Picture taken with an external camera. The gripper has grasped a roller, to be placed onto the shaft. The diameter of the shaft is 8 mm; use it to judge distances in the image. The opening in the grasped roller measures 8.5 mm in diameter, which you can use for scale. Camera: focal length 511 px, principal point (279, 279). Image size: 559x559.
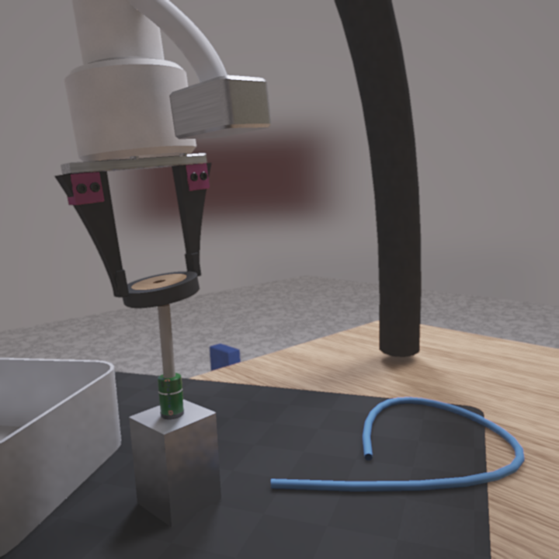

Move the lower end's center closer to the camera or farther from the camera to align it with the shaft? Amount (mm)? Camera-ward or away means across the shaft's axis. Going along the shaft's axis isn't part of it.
Hard to tell from this view: probably between 14.0 mm closer and 1.0 mm farther. I'd look again from closer, or from another side.
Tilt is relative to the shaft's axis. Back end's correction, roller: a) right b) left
a
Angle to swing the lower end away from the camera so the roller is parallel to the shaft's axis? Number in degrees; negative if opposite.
-3
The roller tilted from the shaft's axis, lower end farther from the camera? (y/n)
Yes
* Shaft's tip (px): (163, 305)
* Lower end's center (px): (162, 296)
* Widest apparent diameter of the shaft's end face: 13 px
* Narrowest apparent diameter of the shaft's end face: 2 px
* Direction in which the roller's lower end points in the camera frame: [0.15, 0.96, 0.24]
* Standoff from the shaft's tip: 5.6 mm
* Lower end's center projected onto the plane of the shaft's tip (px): (163, 304)
